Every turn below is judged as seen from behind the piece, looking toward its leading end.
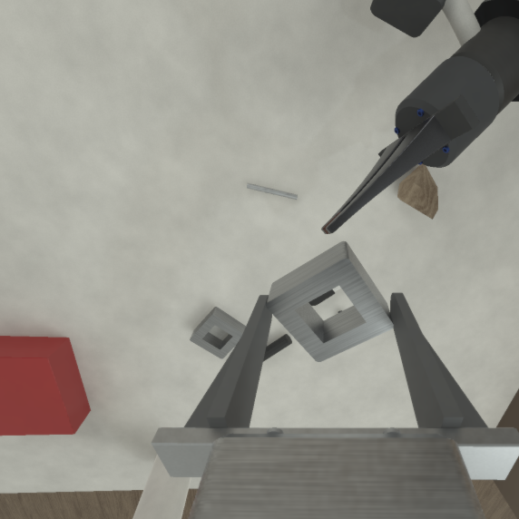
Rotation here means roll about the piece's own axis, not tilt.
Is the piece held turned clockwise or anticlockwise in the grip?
anticlockwise
